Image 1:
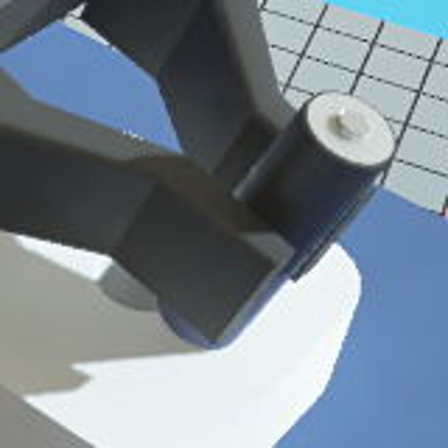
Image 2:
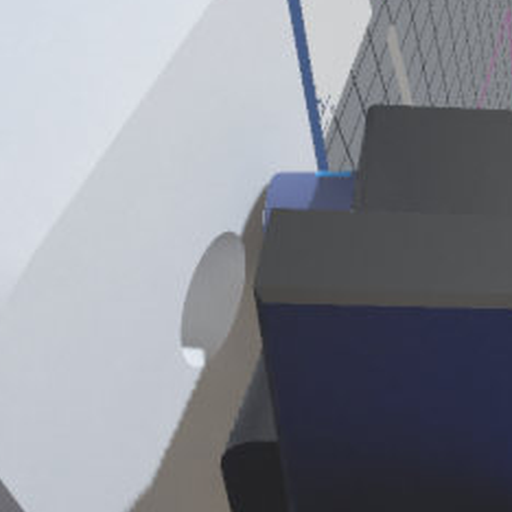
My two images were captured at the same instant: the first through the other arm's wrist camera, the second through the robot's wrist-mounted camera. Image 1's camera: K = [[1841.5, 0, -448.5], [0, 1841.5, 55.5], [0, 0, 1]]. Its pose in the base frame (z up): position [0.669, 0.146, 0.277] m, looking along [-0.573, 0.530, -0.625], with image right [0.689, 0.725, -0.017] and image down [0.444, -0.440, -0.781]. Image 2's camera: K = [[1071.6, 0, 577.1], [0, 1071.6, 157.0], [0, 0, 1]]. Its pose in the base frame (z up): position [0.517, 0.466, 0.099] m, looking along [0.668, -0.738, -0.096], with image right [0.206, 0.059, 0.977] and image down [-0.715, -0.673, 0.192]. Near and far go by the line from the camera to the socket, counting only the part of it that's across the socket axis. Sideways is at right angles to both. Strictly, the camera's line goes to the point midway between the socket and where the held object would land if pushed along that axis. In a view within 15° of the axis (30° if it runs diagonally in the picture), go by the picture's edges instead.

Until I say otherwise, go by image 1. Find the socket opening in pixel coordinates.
x=140, y=279
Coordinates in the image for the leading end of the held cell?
x=197, y=313
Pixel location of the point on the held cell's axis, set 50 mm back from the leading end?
x=350, y=127
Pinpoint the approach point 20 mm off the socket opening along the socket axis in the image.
x=163, y=192
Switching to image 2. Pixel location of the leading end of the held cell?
x=275, y=232
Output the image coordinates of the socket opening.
x=214, y=298
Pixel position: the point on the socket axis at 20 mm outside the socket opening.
x=389, y=336
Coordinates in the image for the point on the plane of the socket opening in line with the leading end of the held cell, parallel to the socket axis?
x=260, y=229
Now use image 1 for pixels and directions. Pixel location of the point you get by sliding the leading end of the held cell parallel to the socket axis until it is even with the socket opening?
x=195, y=321
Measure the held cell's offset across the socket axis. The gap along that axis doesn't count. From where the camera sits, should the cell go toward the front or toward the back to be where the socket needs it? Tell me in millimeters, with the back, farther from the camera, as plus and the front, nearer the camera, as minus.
+6.0 mm
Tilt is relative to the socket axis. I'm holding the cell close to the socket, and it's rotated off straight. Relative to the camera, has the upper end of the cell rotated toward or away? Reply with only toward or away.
toward
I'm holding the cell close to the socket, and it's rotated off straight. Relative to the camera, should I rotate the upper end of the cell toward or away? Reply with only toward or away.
away
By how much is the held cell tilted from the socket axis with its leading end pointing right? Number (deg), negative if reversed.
-14.7
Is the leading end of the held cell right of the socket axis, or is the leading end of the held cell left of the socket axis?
Right
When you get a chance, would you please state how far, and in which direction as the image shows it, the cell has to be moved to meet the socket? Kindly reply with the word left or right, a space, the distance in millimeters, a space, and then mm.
left 10.1 mm
